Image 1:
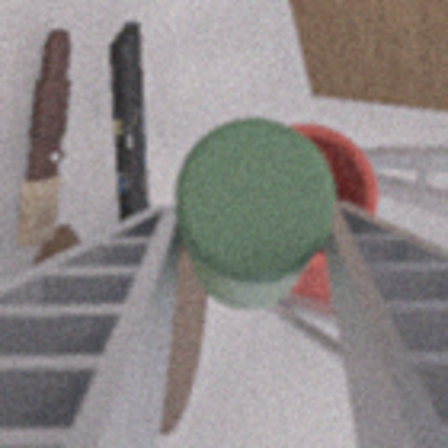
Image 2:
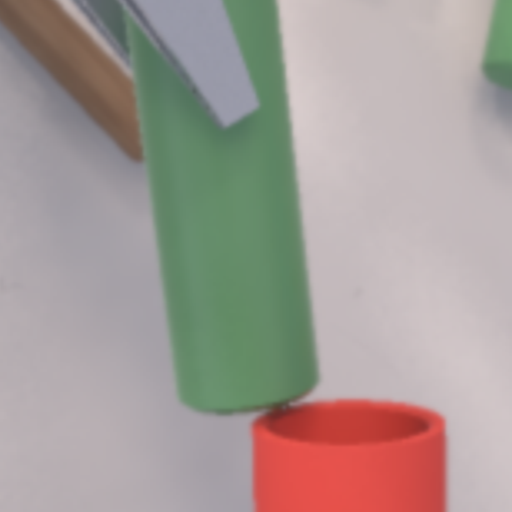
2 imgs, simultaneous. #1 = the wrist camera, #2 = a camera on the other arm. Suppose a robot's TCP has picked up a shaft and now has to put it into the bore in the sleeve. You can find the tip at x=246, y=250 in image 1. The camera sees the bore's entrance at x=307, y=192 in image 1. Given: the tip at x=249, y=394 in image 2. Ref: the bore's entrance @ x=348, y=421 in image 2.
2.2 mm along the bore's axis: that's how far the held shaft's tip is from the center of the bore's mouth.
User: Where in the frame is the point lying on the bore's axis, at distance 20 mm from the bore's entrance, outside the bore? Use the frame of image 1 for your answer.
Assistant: x=312, y=161
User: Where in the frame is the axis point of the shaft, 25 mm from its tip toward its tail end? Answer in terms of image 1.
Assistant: x=249, y=233
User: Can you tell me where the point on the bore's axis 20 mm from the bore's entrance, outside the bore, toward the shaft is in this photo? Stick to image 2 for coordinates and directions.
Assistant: x=346, y=275
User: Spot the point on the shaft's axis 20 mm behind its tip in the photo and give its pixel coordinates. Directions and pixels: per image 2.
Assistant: x=232, y=256
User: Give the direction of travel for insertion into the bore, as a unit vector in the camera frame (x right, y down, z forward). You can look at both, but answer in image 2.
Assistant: [0.02, 0.99, 0.12]
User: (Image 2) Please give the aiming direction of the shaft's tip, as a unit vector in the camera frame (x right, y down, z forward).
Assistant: [0.11, 0.98, 0.17]
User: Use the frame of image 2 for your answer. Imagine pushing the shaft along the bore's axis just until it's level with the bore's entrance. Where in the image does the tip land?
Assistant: x=250, y=410
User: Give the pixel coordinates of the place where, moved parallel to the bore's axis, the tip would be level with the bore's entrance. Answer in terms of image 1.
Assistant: x=246, y=252
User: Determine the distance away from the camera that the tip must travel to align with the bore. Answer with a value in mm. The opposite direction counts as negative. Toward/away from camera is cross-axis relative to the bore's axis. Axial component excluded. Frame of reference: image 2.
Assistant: -8
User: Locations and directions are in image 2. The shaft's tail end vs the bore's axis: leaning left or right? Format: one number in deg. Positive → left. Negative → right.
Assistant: +5
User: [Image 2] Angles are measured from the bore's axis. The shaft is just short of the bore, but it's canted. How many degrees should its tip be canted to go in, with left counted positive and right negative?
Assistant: +5°
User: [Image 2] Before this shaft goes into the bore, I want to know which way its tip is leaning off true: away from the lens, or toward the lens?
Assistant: Away from the lens
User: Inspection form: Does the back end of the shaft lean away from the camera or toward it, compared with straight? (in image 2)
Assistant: The back end leans 3° toward the camera.
